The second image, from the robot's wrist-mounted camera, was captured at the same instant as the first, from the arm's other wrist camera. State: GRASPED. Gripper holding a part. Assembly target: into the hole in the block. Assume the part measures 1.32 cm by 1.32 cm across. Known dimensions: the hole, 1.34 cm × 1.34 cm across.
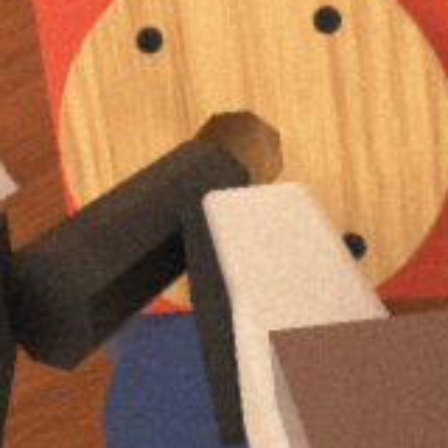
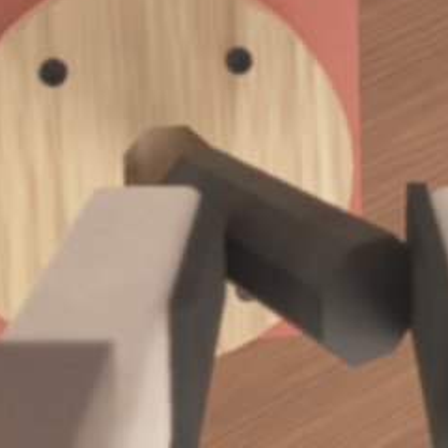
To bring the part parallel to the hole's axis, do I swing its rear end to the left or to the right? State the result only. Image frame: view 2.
Left
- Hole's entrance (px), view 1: [236, 154]
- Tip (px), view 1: [208, 186]
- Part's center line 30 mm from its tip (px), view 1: [80, 282]
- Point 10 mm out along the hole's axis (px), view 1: [234, 177]
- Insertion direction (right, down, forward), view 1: [0.17, -0.20, 0.97]
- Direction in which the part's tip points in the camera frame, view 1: [0.57, -0.23, 0.79]
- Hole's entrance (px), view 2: [169, 171]
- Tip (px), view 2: [199, 199]
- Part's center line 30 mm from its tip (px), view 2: [334, 277]
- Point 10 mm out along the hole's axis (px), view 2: [172, 195]
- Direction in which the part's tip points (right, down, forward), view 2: [-0.58, -0.12, 0.80]
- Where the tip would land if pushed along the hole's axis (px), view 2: [194, 168]
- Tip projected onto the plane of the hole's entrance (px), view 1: [213, 157]
